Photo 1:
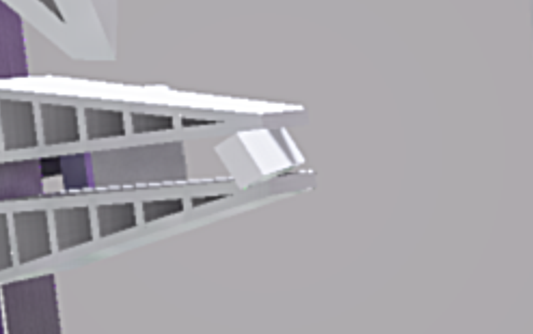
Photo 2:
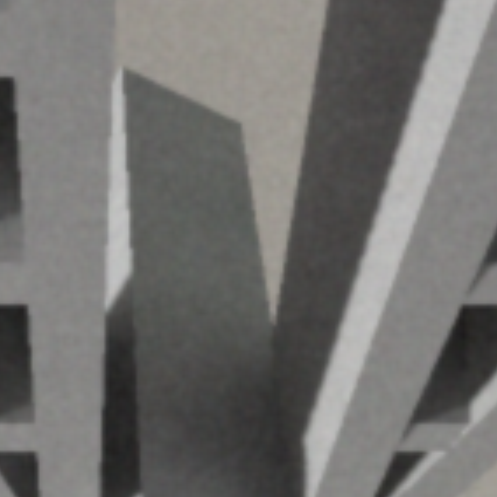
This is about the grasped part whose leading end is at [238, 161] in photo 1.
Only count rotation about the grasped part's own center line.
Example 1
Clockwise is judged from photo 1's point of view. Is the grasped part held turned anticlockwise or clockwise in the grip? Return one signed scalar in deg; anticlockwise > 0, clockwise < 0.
26
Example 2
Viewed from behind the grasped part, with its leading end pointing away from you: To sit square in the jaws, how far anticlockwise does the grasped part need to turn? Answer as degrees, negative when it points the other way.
26
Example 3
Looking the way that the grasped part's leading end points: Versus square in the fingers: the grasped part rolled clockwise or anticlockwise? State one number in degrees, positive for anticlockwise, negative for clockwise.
-26
